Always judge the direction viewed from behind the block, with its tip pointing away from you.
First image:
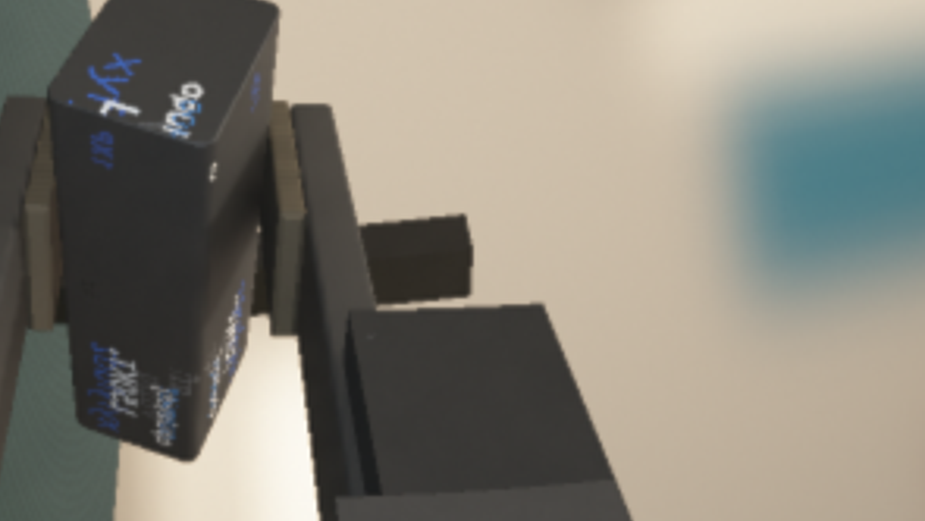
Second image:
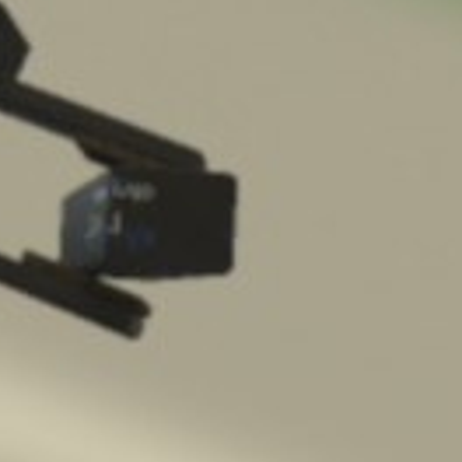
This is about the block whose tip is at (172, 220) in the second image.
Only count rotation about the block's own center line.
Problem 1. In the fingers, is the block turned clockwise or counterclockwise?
clockwise
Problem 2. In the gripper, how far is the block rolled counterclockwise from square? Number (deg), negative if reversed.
-21
